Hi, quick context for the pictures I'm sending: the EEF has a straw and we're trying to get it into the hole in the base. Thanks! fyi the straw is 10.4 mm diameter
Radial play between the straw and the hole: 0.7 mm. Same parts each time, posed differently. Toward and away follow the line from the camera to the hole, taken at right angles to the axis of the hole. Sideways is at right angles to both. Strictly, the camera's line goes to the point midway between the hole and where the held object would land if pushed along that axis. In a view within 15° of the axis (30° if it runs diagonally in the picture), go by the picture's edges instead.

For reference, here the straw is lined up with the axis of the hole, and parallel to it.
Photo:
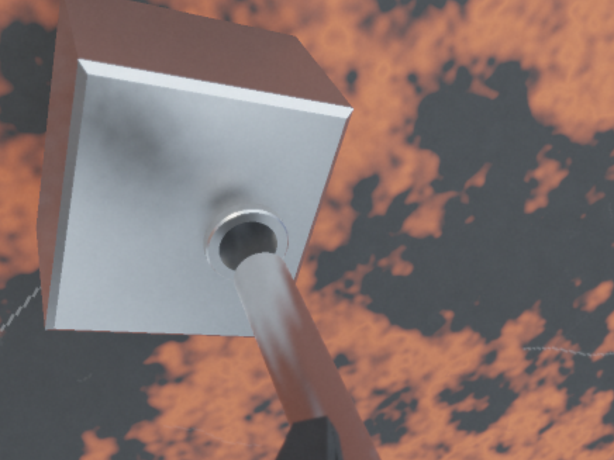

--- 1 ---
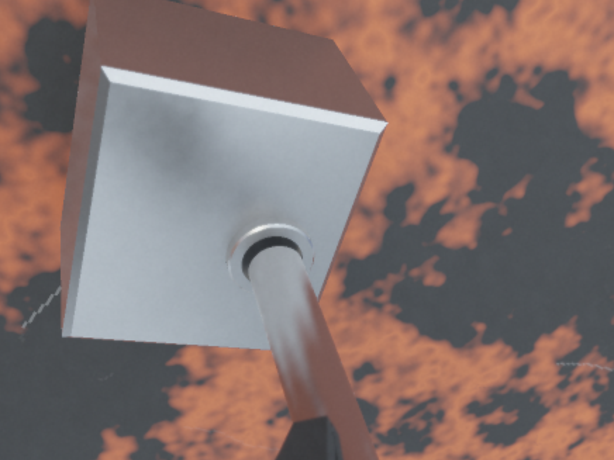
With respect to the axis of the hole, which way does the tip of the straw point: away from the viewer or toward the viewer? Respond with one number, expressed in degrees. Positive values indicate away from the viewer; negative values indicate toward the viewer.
0
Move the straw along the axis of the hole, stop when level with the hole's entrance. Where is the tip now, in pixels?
(273, 262)
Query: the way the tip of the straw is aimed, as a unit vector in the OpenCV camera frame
[-0.25, -0.65, 0.72]

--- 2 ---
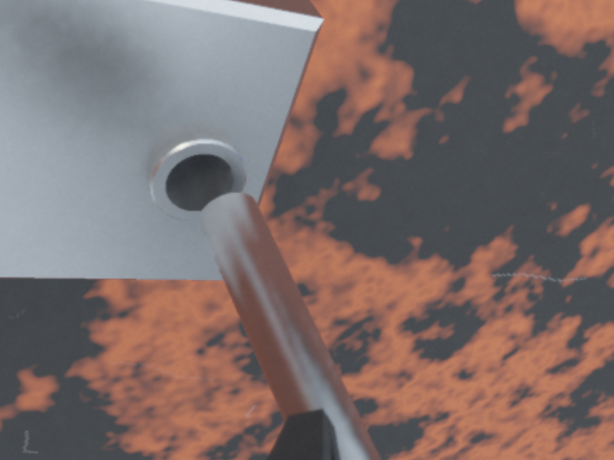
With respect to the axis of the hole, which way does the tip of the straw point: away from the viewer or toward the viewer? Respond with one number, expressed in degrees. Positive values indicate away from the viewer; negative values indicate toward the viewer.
-11
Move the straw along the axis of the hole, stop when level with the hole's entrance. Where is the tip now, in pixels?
(220, 197)
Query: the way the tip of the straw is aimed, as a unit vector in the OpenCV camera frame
[-0.40, -0.80, 0.45]

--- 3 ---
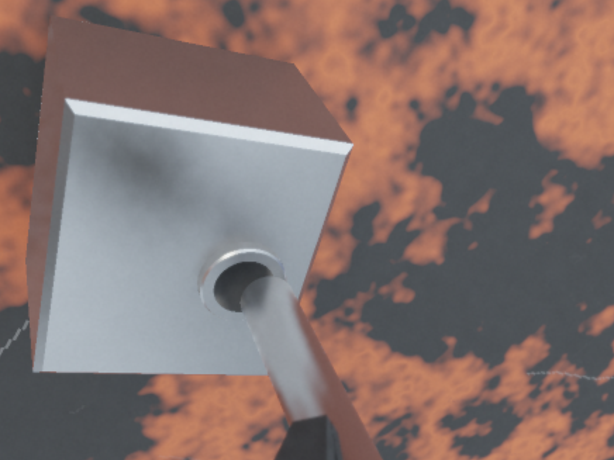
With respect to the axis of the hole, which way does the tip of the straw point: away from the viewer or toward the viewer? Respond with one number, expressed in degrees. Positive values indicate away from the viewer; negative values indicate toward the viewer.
7
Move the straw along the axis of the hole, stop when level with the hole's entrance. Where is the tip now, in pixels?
(266, 297)
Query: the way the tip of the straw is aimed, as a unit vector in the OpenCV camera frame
[-0.30, -0.53, 0.79]

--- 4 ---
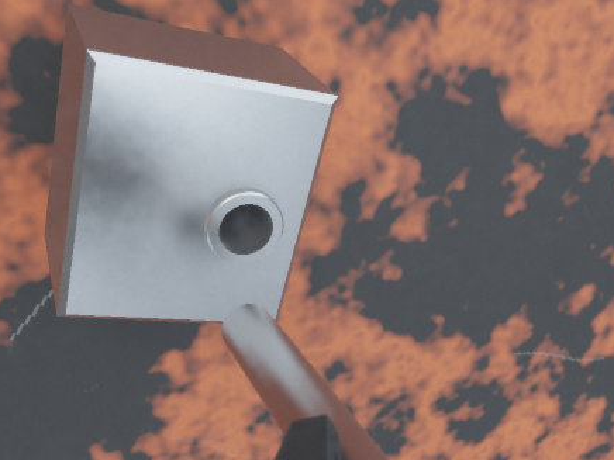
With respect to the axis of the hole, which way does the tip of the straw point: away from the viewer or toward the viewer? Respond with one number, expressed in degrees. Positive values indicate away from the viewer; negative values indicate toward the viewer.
6
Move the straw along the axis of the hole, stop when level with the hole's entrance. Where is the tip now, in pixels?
(221, 275)
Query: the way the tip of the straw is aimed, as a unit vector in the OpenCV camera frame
[-0.39, -0.41, 0.83]
